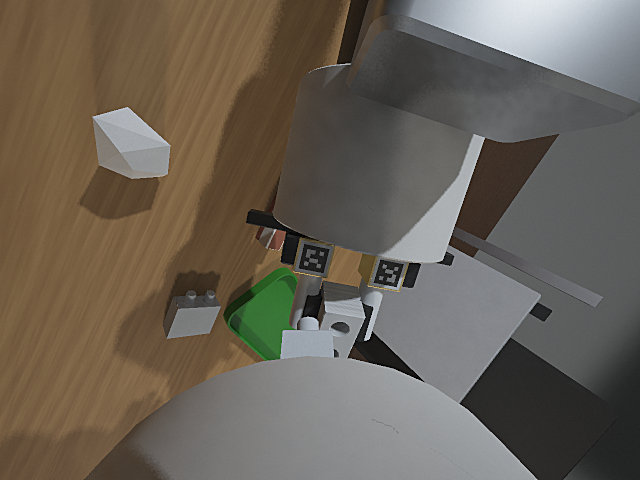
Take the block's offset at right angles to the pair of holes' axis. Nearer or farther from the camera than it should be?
nearer

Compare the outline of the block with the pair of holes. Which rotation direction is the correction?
Clockwise

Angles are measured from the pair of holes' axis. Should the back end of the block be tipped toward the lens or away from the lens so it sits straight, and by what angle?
Toward the lens, 11°

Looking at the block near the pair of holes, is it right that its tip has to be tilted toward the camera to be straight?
No

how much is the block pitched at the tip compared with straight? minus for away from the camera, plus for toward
+11°

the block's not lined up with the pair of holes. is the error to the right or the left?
to the left
